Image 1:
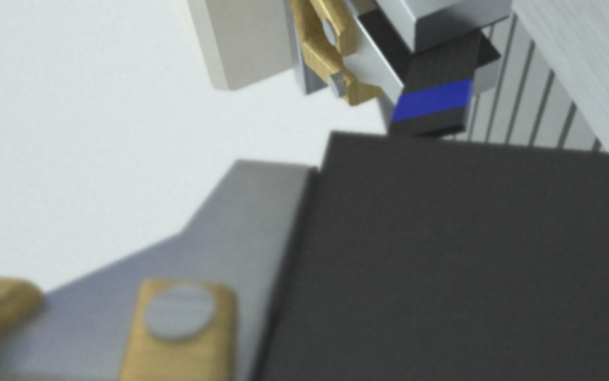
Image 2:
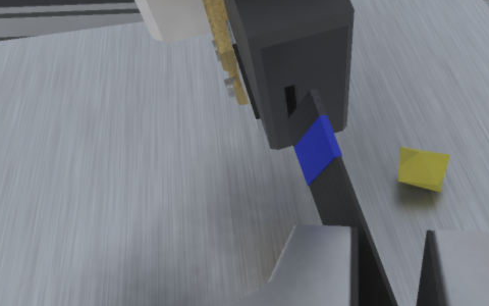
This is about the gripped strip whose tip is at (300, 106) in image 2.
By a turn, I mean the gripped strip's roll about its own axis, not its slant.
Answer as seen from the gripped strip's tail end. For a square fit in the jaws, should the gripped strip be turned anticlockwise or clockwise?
anticlockwise
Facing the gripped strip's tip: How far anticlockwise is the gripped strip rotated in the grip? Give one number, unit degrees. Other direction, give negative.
26
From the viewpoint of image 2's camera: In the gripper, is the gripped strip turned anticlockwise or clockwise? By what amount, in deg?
clockwise, 26°
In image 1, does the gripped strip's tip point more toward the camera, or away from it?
toward
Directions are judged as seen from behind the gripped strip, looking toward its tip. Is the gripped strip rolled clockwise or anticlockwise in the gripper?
clockwise
